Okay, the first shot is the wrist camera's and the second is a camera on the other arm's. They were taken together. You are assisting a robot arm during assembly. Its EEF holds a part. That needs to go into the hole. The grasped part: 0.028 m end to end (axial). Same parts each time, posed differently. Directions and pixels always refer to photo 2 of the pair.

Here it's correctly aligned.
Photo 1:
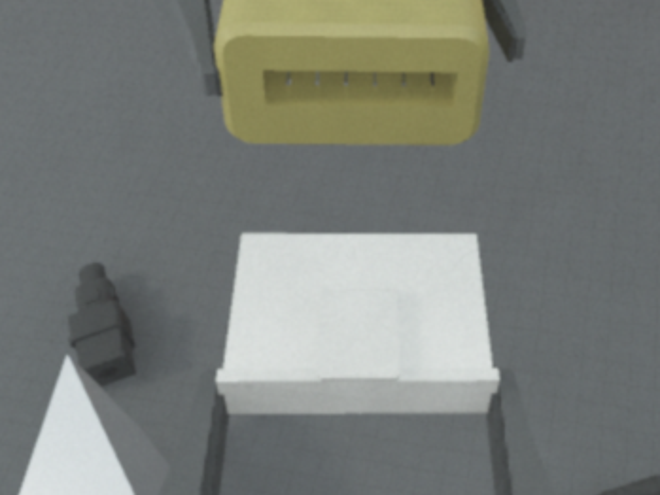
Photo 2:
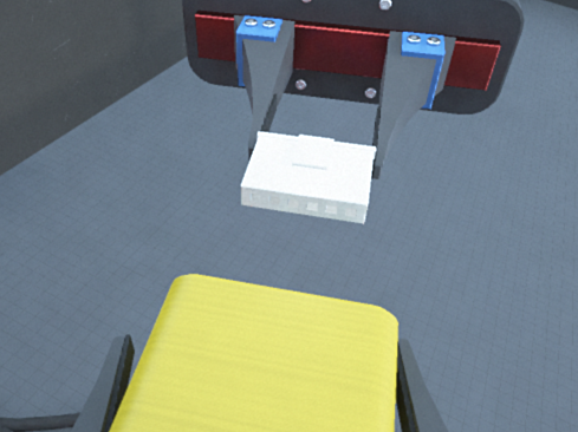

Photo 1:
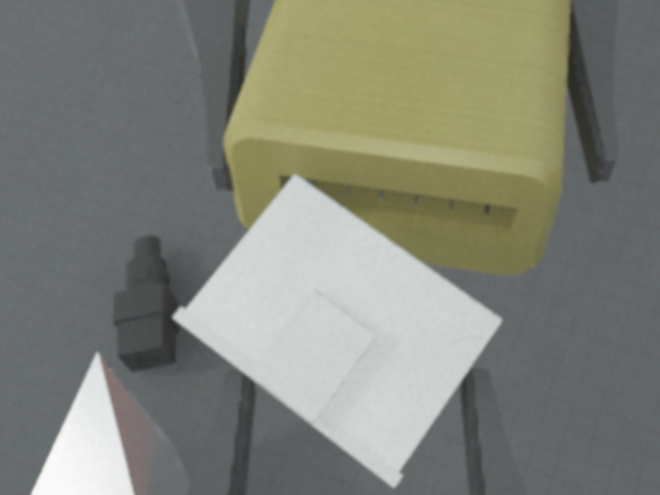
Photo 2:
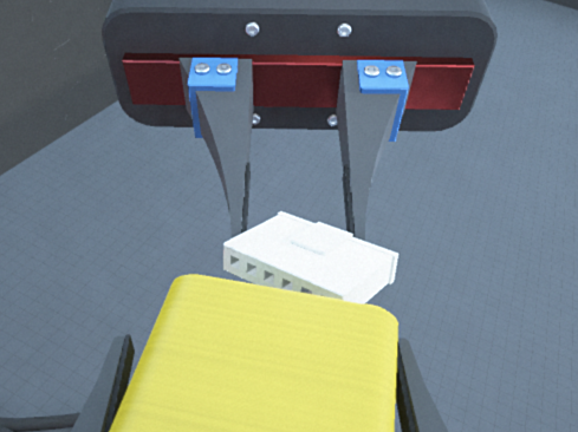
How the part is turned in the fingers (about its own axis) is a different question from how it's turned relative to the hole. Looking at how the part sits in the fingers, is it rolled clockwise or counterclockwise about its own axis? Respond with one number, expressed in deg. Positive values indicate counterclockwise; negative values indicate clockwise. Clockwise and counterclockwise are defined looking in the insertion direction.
3
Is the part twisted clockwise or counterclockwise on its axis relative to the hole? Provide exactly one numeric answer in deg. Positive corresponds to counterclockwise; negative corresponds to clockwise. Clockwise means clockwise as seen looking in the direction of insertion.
-7
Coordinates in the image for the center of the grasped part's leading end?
[277, 281]
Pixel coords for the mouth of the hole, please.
[275, 320]
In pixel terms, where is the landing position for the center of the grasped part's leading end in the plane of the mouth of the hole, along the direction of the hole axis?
[270, 313]
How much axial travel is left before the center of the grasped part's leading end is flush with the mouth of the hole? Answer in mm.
10.3 mm

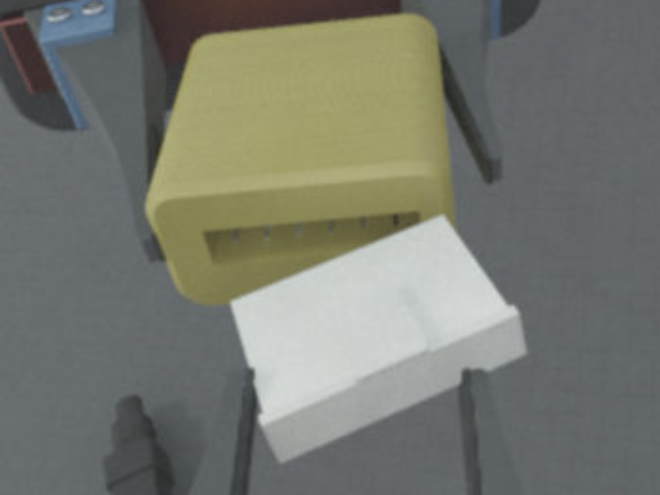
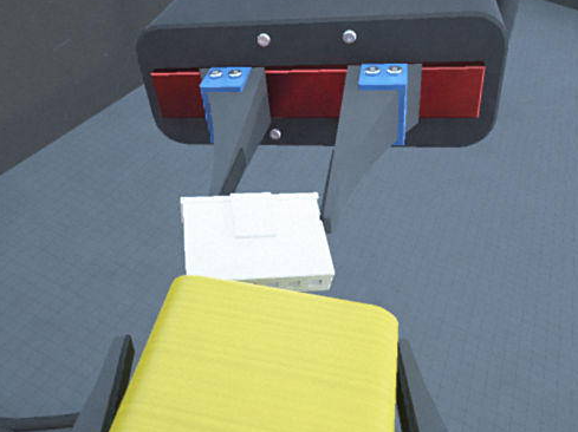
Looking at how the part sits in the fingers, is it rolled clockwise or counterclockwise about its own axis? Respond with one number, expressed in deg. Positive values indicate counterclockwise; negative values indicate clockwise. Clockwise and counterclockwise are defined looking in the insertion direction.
15
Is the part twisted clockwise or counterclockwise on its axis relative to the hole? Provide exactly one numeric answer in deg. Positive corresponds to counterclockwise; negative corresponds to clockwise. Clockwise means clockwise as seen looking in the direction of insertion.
5
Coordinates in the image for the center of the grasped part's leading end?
[260, 286]
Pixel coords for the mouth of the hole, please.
[275, 320]
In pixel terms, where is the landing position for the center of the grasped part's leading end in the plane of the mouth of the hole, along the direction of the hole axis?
[252, 315]
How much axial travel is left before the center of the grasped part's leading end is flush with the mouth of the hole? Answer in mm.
9.6 mm
